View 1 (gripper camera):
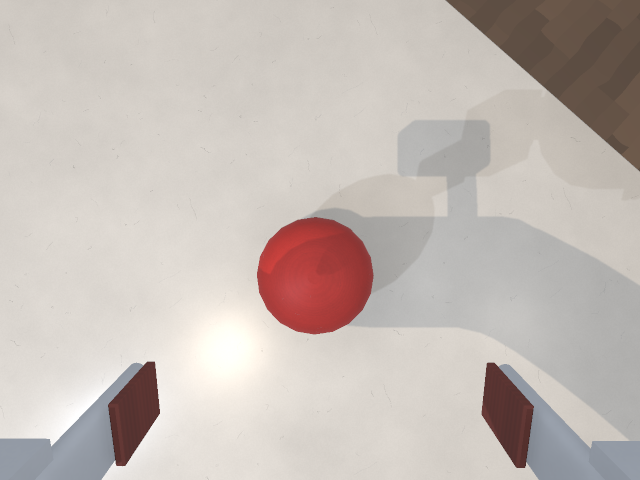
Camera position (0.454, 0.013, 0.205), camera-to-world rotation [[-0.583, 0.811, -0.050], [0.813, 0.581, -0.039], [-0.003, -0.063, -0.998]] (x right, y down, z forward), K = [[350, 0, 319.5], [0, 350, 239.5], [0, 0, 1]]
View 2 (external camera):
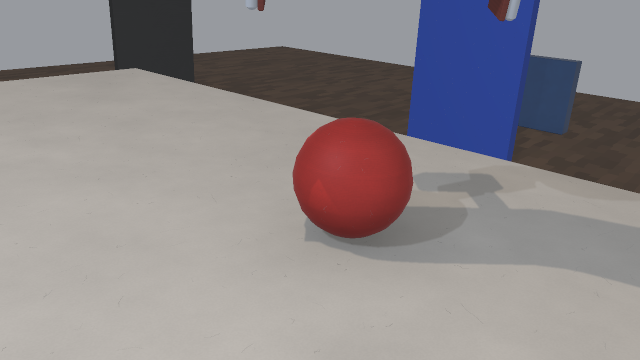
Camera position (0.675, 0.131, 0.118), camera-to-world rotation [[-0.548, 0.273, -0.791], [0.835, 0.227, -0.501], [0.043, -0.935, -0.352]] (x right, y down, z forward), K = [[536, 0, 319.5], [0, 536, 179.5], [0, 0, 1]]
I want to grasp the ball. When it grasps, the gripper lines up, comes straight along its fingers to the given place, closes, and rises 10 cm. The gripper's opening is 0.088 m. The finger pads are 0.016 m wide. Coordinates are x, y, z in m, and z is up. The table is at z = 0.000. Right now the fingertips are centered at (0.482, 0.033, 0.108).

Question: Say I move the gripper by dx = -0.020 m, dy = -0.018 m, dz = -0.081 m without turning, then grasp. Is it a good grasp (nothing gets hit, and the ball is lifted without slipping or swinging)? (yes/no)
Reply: yes
